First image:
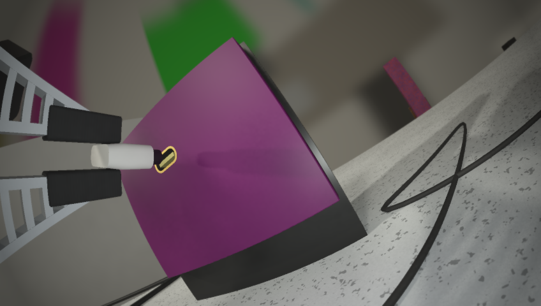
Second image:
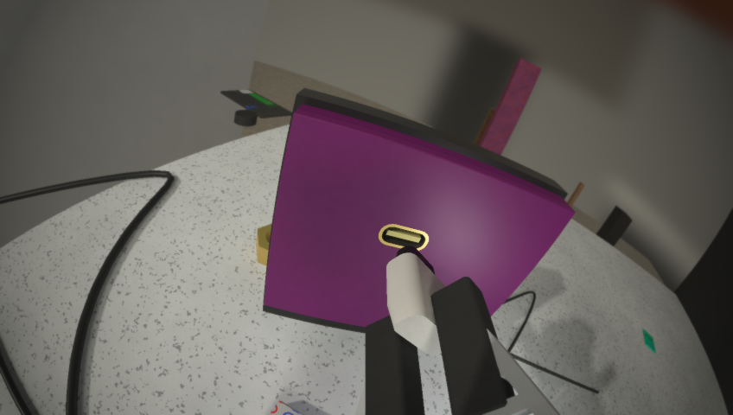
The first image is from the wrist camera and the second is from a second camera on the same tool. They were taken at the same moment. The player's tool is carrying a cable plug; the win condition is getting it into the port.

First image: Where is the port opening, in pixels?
(165, 159)
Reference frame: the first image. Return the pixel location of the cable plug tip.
(152, 157)
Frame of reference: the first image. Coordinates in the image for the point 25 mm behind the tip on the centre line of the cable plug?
(102, 156)
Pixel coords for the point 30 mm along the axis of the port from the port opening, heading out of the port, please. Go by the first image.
(113, 160)
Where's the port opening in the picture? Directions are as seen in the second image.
(404, 238)
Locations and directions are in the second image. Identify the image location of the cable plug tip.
(415, 262)
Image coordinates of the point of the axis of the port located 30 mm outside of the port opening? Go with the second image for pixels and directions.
(416, 315)
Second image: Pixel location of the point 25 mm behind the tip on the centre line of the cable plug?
(425, 331)
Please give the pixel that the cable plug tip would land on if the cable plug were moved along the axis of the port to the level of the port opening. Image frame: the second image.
(411, 239)
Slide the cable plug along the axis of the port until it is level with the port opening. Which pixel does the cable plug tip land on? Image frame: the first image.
(168, 157)
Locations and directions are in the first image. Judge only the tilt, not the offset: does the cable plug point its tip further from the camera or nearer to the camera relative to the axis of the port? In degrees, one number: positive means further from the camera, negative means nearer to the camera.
-4.2
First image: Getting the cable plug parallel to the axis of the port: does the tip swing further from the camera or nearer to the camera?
Further
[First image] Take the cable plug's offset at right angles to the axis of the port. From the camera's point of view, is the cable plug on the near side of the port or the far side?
The near side.
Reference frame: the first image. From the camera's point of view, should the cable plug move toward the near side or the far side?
Toward the far side.
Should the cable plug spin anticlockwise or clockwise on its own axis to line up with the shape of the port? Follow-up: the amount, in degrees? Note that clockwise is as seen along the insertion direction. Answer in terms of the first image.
Anticlockwise, 31.8 deg
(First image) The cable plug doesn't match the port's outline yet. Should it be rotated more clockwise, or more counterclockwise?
It should be rotated more counterclockwise.
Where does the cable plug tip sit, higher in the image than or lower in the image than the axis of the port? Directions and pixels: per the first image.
Higher
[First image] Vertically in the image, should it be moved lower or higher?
Lower
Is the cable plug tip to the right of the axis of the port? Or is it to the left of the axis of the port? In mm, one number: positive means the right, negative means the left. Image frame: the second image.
2.2
